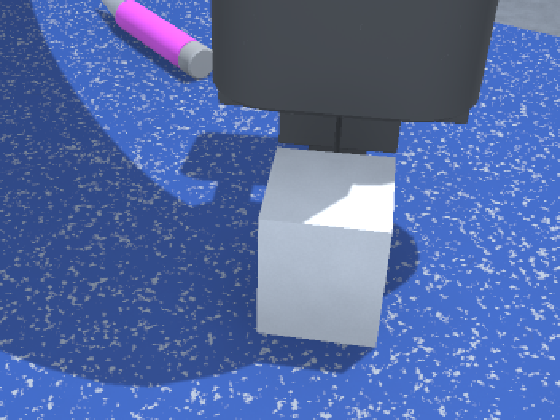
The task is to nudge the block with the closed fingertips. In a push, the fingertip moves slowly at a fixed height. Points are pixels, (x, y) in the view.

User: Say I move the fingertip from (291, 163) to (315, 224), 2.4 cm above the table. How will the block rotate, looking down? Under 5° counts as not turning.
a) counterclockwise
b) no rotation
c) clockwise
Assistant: b
